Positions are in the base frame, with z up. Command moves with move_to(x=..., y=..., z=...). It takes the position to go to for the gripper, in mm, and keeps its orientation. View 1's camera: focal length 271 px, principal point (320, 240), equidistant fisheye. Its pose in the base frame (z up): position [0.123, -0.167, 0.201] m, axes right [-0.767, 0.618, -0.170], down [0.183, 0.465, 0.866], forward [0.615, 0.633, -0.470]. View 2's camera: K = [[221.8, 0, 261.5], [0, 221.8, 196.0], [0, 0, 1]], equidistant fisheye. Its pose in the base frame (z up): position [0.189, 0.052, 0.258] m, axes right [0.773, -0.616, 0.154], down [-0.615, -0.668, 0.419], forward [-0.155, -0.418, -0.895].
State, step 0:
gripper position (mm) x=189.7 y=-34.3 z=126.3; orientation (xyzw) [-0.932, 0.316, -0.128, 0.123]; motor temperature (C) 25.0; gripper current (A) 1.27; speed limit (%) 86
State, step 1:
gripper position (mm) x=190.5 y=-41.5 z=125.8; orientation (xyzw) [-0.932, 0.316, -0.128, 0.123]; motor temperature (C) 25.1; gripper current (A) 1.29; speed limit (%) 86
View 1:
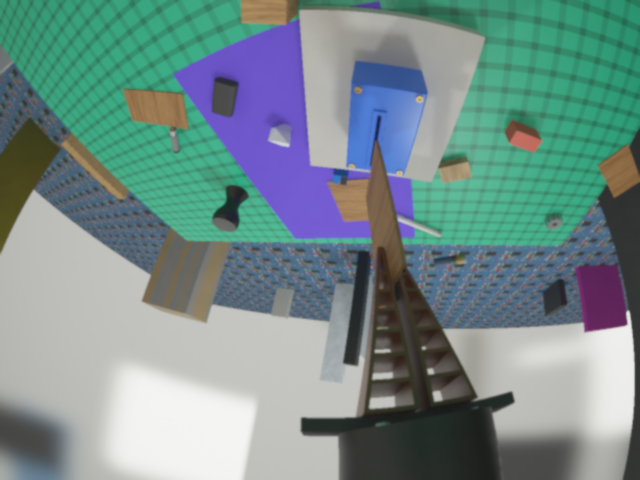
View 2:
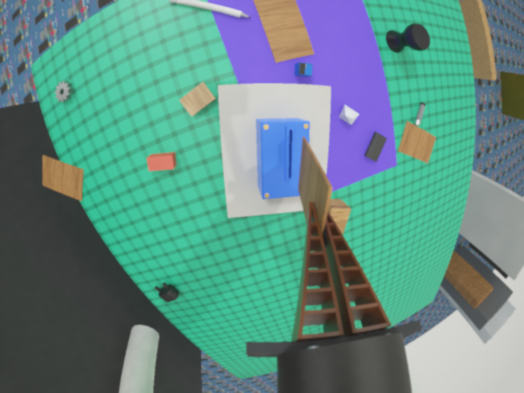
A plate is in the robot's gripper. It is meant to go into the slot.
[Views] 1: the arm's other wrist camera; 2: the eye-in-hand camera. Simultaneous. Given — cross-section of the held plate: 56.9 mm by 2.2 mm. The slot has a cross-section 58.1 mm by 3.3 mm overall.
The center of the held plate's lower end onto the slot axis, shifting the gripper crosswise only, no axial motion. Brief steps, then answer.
Now at x=190.5 y=-41.5 z=125.8
Move by x=-0.9 y=1.3 z=0.0
x: 190.5 - 0.9 = 189.6
y: -41.5 + 1.3 = -40.2
z: 125.8 + 0.0 = 125.8
Final answer: move_to(x=189.6, y=-40.2, z=125.8)

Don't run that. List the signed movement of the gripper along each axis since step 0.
x=0.8 y=-7.2 z=-0.5

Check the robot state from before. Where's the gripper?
x=190.5 y=-41.5 z=125.8

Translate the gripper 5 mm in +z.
move_to(x=190.5, y=-41.5, z=130.8)
